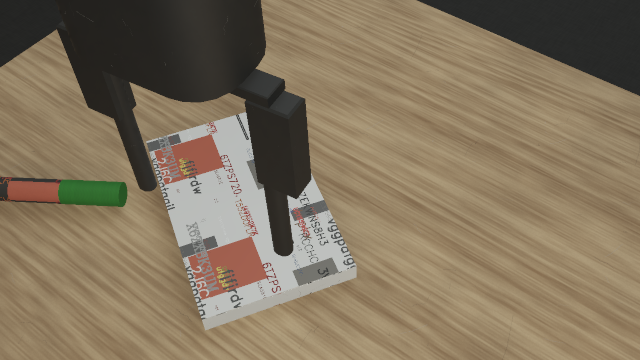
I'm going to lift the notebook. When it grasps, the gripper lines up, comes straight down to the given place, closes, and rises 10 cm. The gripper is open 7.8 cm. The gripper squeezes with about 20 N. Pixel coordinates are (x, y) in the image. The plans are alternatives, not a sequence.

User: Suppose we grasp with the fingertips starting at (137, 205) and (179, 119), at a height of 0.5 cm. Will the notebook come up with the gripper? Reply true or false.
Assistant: false

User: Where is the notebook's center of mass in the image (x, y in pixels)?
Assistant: (244, 205)

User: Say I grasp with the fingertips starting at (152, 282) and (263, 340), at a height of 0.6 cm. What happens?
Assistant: It slips out as the fingers close.
